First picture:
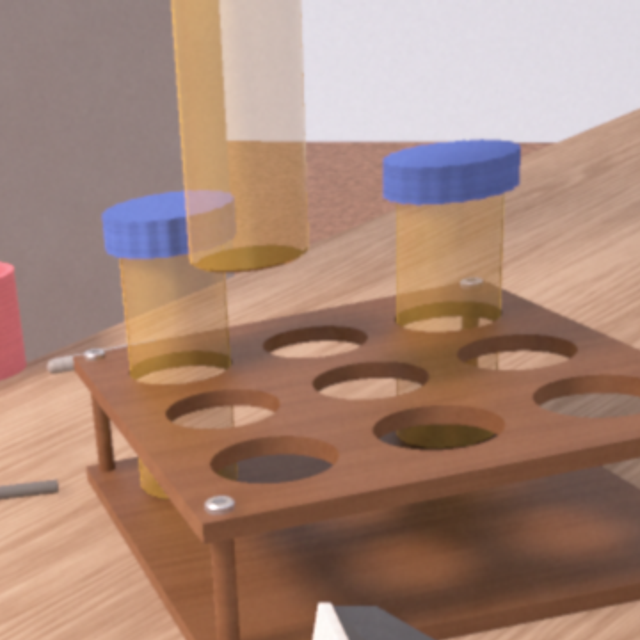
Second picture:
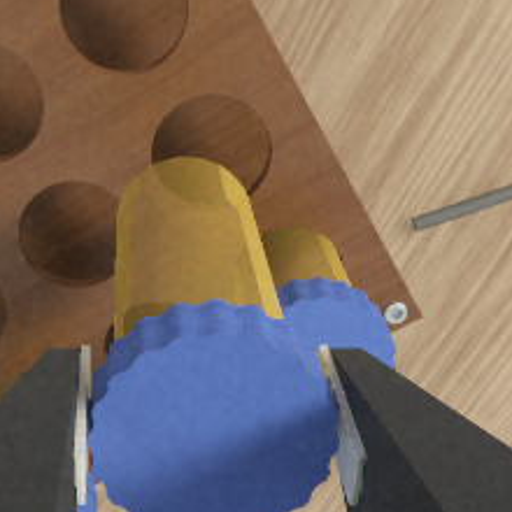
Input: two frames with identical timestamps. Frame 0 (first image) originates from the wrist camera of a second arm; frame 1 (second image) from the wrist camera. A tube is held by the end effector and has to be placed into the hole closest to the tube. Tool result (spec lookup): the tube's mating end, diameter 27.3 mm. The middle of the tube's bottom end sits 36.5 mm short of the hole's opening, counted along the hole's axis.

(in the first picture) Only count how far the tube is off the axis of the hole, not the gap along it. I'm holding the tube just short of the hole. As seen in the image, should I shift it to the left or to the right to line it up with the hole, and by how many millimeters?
To the left, 8.3 mm

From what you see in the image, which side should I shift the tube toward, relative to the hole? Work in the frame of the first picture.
The left

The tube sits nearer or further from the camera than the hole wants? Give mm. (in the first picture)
Nearer, 0.9 mm.
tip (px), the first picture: (248, 258)
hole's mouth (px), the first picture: (222, 408)
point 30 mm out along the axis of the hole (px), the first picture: (214, 288)
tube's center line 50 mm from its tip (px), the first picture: (237, 27)
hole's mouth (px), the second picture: (211, 154)
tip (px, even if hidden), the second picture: (183, 220)
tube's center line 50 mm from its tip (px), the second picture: (199, 341)
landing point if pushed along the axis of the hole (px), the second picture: (175, 160)
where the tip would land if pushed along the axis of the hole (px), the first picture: (256, 406)
